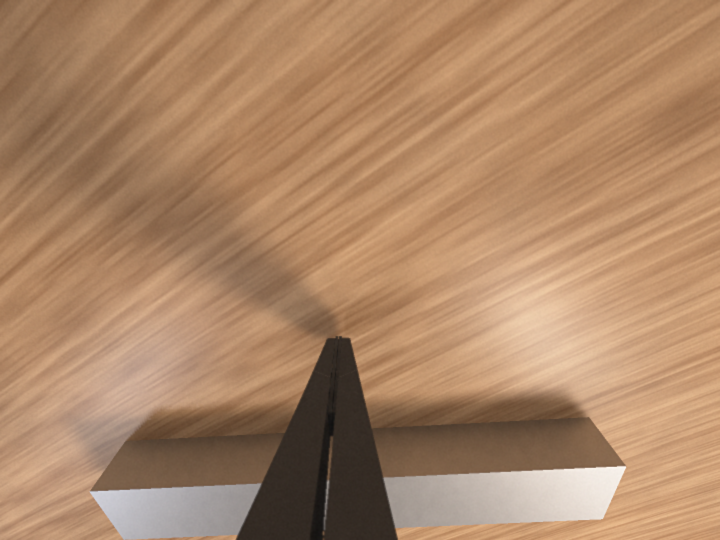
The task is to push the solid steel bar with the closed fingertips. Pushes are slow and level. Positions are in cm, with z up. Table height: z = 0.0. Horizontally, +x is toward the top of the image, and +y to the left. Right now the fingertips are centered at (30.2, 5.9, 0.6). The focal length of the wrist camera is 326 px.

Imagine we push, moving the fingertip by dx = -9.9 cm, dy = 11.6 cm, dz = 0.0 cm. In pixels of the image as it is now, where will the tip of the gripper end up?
(135, 488)

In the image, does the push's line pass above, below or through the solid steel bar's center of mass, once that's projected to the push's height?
Above it

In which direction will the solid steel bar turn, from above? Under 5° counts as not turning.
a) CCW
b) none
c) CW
a
